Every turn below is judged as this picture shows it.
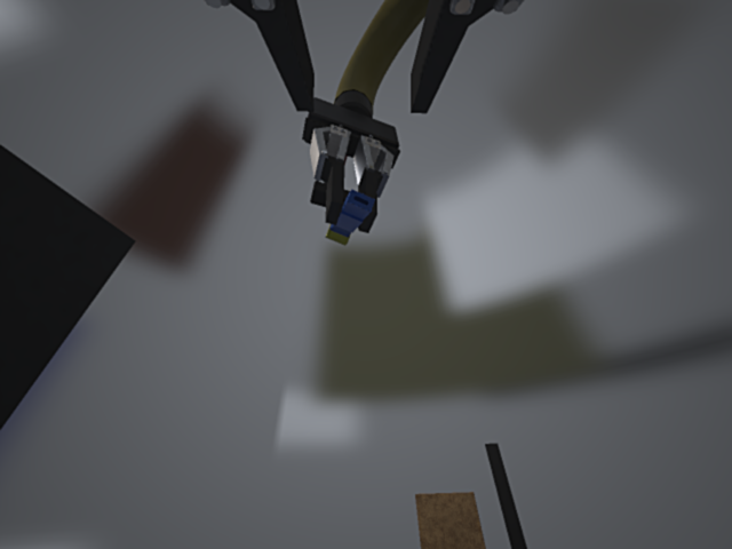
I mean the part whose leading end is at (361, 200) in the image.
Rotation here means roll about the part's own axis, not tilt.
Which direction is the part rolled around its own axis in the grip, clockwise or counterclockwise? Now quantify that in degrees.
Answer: Clockwise, 9.7 deg
